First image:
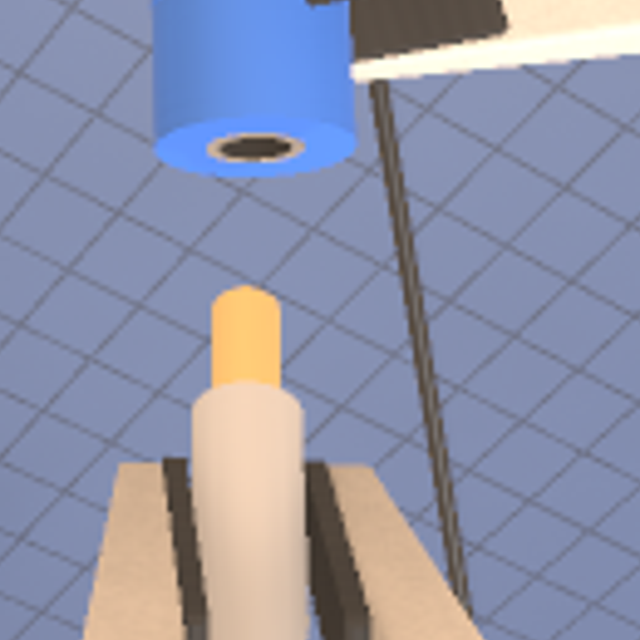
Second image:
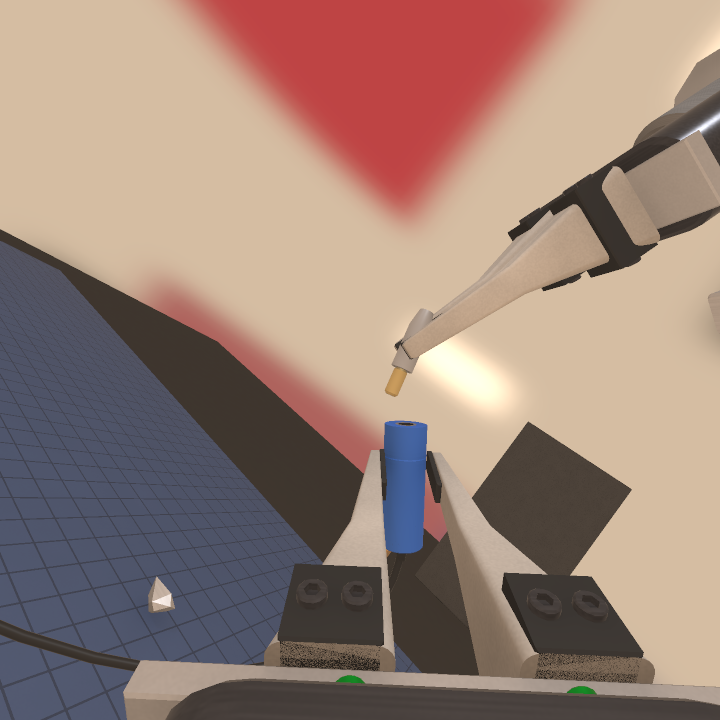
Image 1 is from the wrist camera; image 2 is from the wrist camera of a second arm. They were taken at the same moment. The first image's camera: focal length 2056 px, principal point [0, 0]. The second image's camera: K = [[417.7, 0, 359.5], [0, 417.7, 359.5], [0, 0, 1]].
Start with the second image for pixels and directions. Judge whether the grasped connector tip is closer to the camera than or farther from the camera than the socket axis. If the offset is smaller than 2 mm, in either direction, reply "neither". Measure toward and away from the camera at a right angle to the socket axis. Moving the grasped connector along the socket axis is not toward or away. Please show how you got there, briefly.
The second image: tip at [390, 394], socket at [405, 424]
The first image: tip at [245, 300], socket at [255, 148]
Let g be the gap along the axis, d the offset away from the second image's camera, and s the offset to the right in the second image
s ≈ -6.5 mm
In the second image it looks 10.8 mm out along the axis: 0.99 g + 0.16 d = 10.8
In the first image it looks -1.3 mm across the axis (right is positive): -0.95 d + 0.32 s = -1.3
Solving: g = 11.0 mm, d = -0.8 mm
=> neither

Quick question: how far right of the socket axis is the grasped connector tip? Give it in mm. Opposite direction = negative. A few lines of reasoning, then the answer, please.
Tip at [390, 394], socket at [405, 424]
Gap along the axis ≈ 11.1 mm
Pushed straight in, it lands at [389, 423]
Its miss has a component of 16.8 px left
Scale that way ≈ 2.59 px/mm
Offset = 16.8 / 2.59 = 6.5 mm
=> -6.5

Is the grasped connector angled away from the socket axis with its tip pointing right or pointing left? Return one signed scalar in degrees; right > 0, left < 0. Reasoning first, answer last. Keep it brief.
Tip at [390, 394]
30 mm back along its center line: [420, 325]
If it were straight, that would be at [393, 317]
The difference has a component of 28.1 px right
At about 2.58 px/mm, that's 28.1 / 2.58 = 10.9 mm
Its back end leans asin(10.9 / 30) = 21° that way, so its tip points left
=> -21

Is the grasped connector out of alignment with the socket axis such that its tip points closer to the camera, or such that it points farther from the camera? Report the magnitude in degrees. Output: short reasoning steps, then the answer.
If it were straight, the grasped connector would be seen about 85° from end-on
It's seen about 93° from end-on
Its back end leans 93 - 85 = 8° farther from the camera, so its tip points closer to the camera
=> closer, 8 degrees
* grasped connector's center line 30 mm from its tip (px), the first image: [249, 636]
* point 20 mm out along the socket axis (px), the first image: [264, 392]
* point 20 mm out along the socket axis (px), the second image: [407, 372]
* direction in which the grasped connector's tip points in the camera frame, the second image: [-0.41, 0.91, -0.10]
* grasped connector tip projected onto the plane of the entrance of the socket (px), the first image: [241, 171]
